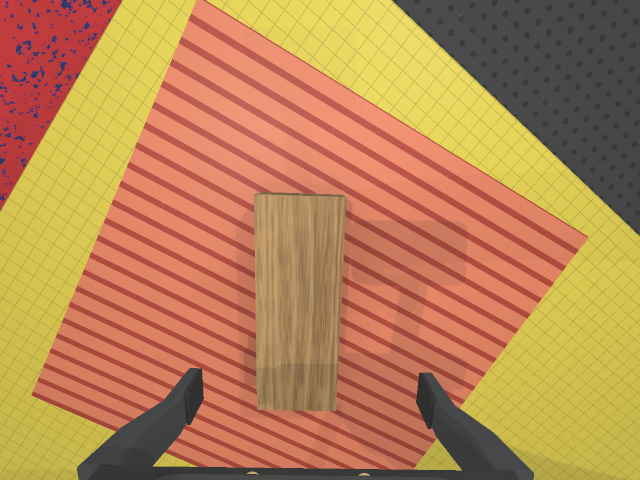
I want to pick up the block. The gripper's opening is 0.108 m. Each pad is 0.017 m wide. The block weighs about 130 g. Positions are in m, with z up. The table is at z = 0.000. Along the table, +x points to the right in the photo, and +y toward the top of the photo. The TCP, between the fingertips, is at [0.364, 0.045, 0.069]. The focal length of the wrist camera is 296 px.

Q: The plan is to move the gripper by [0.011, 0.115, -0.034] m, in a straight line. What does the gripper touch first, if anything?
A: Nothing

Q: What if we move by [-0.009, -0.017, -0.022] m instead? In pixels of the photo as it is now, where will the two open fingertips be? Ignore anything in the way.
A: [204, 383] and [387, 386]

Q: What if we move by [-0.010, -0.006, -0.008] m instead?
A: [190, 382] and [392, 385]
